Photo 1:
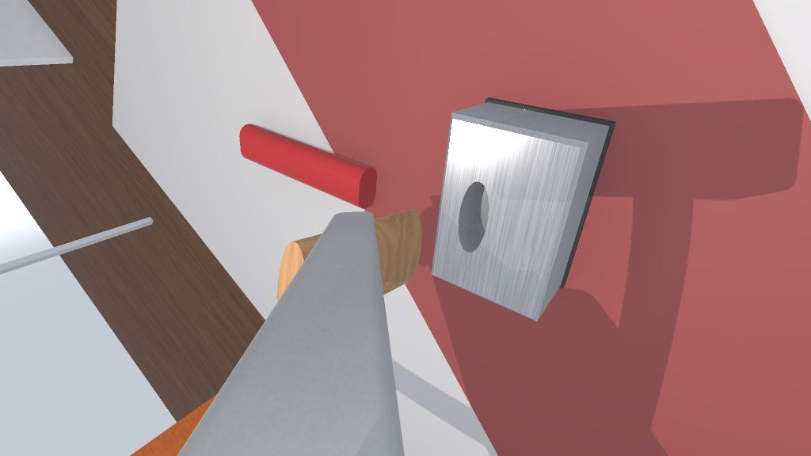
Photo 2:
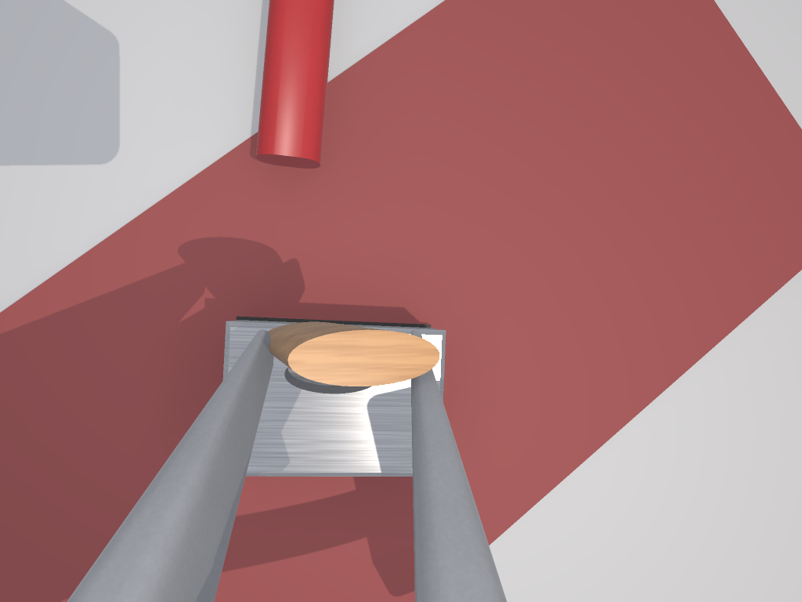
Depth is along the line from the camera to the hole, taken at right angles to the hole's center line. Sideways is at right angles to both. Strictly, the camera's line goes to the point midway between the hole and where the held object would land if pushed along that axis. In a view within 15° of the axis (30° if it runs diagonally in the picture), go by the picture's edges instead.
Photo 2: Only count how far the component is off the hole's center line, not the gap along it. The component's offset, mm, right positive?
-6.6 mm
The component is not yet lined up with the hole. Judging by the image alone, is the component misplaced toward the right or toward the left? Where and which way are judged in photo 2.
Toward the left
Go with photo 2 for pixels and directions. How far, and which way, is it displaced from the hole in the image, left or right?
6.6 mm left
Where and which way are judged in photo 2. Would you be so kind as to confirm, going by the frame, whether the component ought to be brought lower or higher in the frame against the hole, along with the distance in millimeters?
Lower, 13.6 mm
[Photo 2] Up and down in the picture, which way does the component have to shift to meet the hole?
Down
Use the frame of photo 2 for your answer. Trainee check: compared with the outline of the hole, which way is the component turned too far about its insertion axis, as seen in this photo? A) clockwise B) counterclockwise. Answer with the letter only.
B
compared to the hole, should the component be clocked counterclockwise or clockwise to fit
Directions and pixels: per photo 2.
clockwise
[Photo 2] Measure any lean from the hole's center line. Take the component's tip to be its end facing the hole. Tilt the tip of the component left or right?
Right
